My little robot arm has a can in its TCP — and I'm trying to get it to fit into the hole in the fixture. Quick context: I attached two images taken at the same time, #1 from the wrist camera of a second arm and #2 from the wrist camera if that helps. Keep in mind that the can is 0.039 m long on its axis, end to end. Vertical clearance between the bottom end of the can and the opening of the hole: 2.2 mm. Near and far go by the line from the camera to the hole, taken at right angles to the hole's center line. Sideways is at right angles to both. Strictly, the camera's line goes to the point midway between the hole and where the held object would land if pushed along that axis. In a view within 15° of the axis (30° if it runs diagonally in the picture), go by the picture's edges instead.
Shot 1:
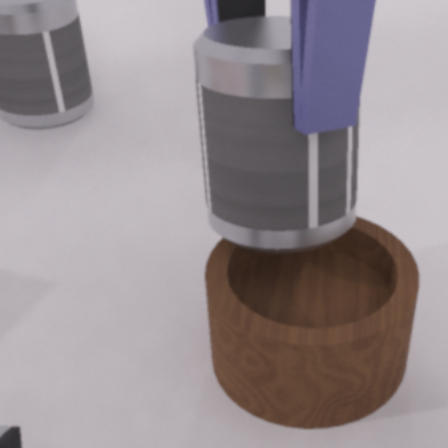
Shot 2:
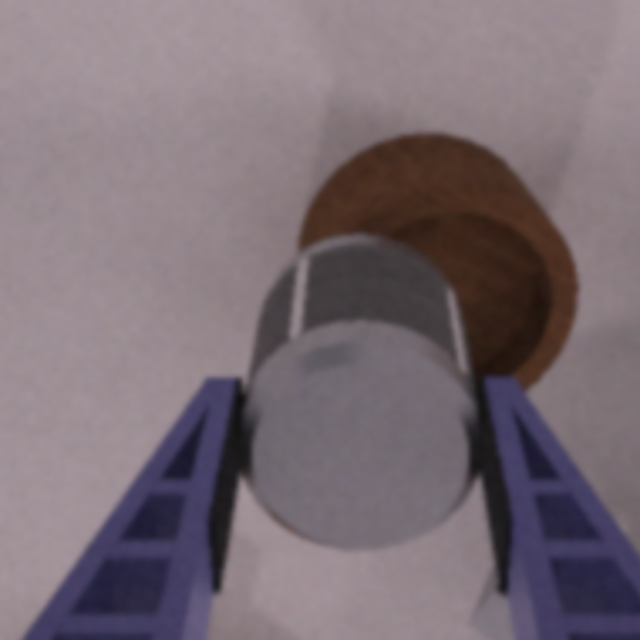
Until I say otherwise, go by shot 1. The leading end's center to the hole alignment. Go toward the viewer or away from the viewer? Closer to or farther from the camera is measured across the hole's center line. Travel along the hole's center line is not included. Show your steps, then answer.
Shot 1: leading end at [282, 222], hole at [312, 269]
Shot 2: leading end at [360, 323], hole at [447, 312]
Let g be the gap along the axis, d the offset away from shot 1's camera, and s the offset to the right in shot 1
s ≈ -6.4 mm
In shot 1 it looks 9.7 mm out along the axis: 0.78 g + 0.63 d + 0.02 s = 9.7
In shot 2 it looks -4.2 mm out along the axis: 0.51 g - 0.68 d - 0.53 s = -4.2
Solving: g = 2.2 mm, d = 12.8 mm
So: Toward
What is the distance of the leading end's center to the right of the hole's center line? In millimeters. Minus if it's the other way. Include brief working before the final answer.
Leading end at [282, 222], hole at [312, 269]
Gap along the axis ≈ 2.2 mm
Pushed straight in, it lands at [282, 230]
Its miss has a component of 31.1 px to the left
Scale that way ≈ 4.85 px/mm
Offset = 31.1 / 4.85 = 6.4 mm
So: -6.4
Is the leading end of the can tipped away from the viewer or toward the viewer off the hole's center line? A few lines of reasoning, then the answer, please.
If it were straight, the can would be seen about 55° from end-on
It's seen about 64° from end-on
Its back end leans 64 - 55 = 9° away from the viewer, so its leading end points toward the viewer
So: Toward
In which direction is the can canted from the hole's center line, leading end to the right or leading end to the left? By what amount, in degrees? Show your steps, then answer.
Leading end at [282, 222]
30 mm back along its center line: [278, 80]
If it were straight, that would be at [282, 89]
The difference has a component of 4.8 px to the left
At about 5.36 px/mm, that's 4.8 / 5.36 = 0.9 mm
Its back end leans asin(0.9 / 30) = 2° that way, so its leading end points to the right
So: Right, 2 degrees
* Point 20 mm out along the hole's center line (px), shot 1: [316, 184]
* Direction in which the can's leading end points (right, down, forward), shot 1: [-0.01, 0.85, 0.52]
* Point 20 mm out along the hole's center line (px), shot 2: [478, 377]
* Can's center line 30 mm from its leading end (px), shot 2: [360, 423]
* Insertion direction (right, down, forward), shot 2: [-0.15, -0.50, 0.85]
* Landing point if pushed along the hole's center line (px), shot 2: [358, 316]
